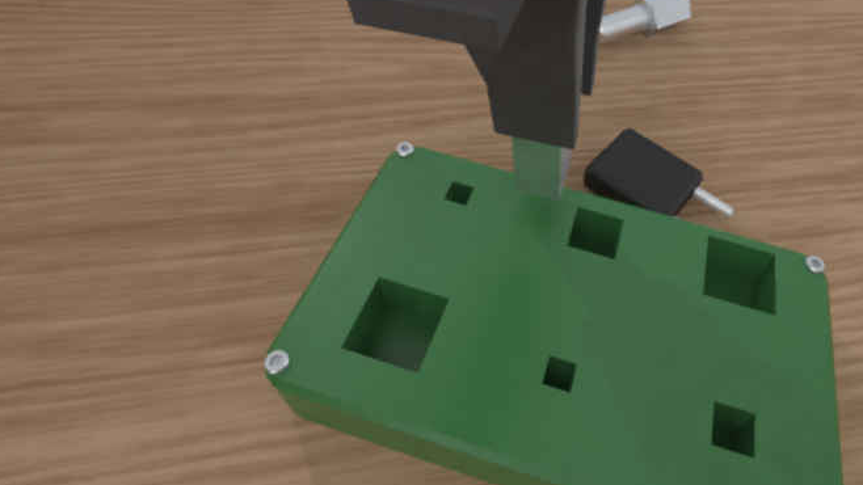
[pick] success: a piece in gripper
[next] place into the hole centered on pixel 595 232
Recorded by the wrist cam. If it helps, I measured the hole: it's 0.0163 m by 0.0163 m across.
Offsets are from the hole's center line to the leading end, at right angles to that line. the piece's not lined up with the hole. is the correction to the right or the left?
to the right
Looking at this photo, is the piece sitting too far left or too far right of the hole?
It's sitting too far left.
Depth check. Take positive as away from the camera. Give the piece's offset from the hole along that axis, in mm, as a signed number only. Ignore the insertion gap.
+9.4
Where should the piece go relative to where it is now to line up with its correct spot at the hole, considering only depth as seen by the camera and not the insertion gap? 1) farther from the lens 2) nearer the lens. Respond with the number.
2
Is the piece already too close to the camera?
No
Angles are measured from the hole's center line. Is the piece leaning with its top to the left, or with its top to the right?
Top to the left
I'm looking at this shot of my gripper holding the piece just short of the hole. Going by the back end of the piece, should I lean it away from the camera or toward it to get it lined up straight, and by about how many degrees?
Away from the camera, 4°
